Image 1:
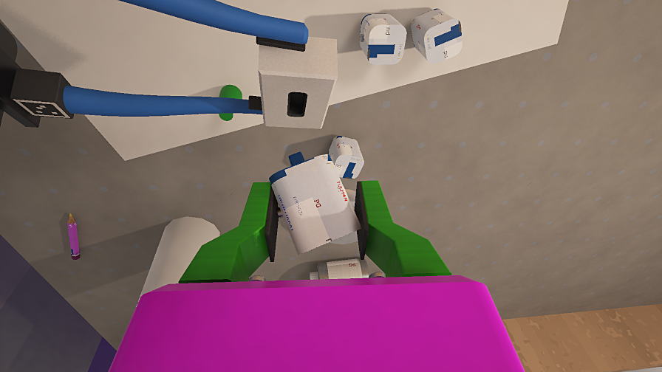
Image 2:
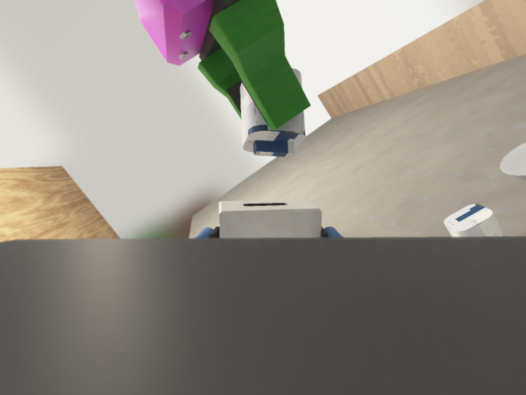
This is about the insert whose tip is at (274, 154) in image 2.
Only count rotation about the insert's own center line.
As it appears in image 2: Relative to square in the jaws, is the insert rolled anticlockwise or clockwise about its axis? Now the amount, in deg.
1° anticlockwise
